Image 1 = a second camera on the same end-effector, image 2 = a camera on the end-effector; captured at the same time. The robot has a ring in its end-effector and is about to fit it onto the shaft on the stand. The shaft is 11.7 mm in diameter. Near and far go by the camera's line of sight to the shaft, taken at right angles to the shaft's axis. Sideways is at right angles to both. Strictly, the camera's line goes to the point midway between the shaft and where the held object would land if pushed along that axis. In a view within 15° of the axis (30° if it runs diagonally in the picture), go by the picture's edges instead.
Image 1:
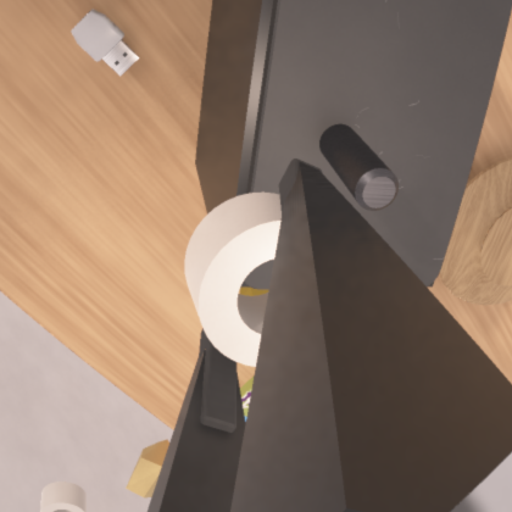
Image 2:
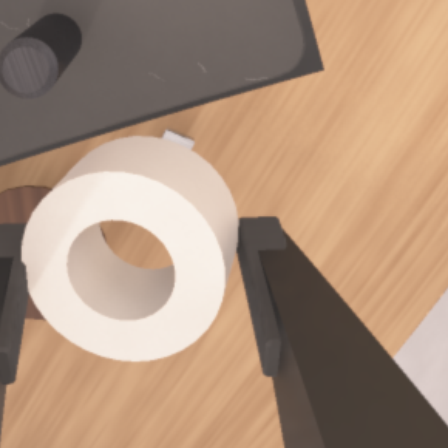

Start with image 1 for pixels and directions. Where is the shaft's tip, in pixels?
(379, 192)
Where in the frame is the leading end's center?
(255, 261)
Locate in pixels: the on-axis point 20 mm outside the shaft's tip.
(410, 231)
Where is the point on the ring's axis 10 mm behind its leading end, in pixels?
(267, 279)
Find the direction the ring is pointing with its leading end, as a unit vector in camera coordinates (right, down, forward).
[-0.27, -0.37, 0.89]
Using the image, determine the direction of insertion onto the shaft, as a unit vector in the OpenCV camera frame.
[-0.20, -0.51, 0.84]
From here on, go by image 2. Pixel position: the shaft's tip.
(25, 70)
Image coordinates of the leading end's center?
(146, 224)
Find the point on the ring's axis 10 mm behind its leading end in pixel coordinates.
(133, 247)
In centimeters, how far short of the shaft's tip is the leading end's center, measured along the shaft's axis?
1.1 cm
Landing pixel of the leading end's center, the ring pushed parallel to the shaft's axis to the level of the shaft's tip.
(150, 202)
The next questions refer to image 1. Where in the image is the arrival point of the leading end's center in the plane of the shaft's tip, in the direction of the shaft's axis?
(247, 237)
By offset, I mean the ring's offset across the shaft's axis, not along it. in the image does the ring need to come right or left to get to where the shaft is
right
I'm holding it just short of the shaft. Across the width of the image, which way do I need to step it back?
To the right.
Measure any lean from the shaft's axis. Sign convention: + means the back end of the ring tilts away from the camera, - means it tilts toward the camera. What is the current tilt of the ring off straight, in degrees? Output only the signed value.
-5.6
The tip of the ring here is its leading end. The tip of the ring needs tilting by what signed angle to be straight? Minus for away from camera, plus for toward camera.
+5.6°
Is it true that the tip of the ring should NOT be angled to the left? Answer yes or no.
yes
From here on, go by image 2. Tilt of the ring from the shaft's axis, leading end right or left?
right
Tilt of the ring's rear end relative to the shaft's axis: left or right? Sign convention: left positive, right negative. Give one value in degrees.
+8.7
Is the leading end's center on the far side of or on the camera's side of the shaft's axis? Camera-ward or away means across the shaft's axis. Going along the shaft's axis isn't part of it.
far side
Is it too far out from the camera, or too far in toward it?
Too far out from the camera, 14 mm.
